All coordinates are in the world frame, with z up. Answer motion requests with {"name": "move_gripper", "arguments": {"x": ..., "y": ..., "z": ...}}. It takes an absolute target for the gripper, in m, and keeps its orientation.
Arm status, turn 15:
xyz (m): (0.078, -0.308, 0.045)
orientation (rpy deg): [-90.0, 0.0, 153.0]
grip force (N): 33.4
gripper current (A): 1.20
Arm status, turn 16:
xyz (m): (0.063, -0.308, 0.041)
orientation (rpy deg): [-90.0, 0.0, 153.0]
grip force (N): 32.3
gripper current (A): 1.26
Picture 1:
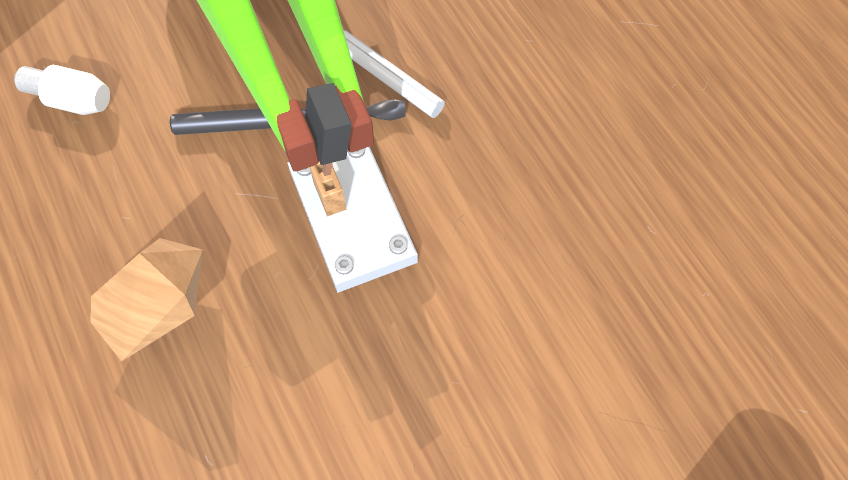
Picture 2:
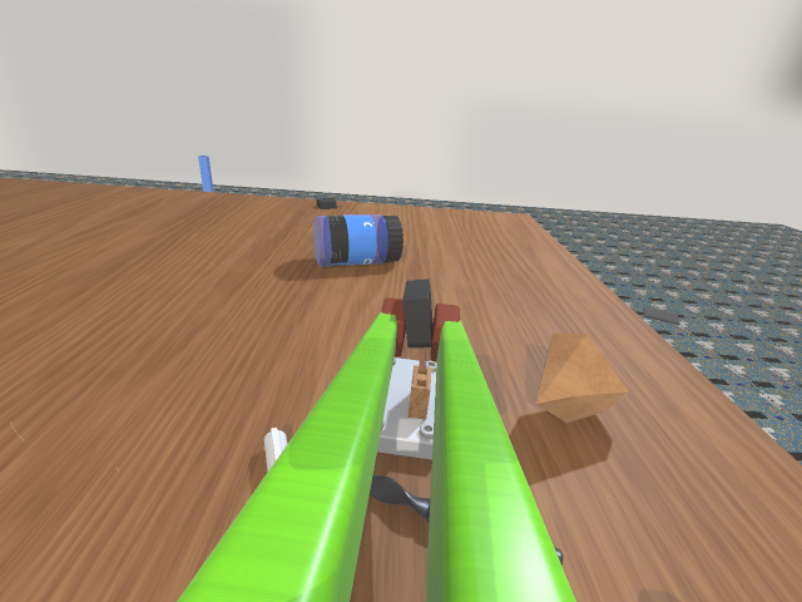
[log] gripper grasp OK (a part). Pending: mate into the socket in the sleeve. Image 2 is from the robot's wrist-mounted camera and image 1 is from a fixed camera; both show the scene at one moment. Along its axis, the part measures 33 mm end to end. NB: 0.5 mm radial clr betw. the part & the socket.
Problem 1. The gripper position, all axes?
(0.063, -0.308, 0.041)
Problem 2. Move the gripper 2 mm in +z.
{"name": "move_gripper", "arguments": {"x": 0.063, "y": -0.308, "z": 0.043}}
